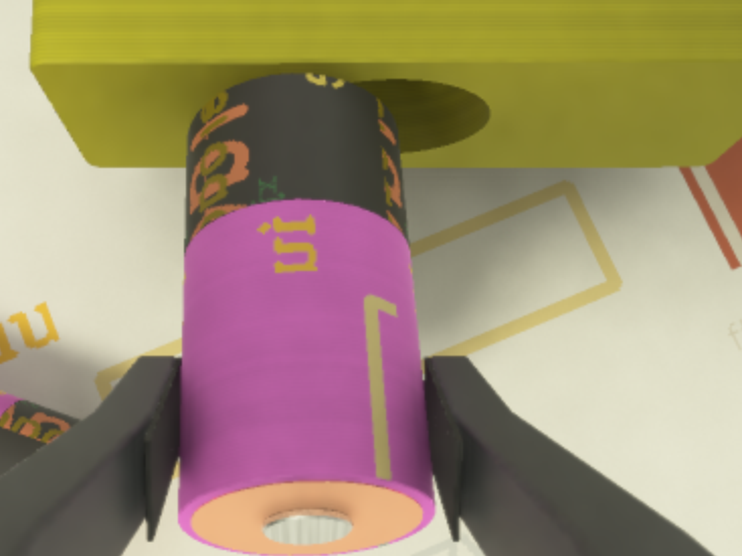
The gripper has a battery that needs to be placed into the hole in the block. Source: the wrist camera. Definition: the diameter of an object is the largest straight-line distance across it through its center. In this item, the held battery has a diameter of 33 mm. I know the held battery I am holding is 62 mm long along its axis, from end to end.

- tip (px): [292, 142]
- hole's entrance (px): [387, 120]
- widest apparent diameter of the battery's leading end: 211 px
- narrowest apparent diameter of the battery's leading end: 131 px
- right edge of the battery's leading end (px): [397, 137]
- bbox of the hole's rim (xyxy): [286, 79, 490, 153]
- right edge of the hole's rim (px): [489, 118]
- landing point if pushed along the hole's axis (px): [292, 103]
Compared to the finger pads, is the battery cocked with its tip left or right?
left
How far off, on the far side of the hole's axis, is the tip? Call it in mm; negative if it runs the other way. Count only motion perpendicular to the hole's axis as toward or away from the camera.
-7.7
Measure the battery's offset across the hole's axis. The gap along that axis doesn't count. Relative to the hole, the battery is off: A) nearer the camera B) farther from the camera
A
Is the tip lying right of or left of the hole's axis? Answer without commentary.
left
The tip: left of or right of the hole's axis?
left
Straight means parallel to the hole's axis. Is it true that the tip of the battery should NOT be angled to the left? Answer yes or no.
yes
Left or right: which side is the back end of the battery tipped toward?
Right
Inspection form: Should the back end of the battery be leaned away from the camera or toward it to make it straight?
The back end should be leaned 18° away from the camera.
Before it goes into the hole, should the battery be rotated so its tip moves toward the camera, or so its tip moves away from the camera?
It should be rotated so its tip moves toward the camera.
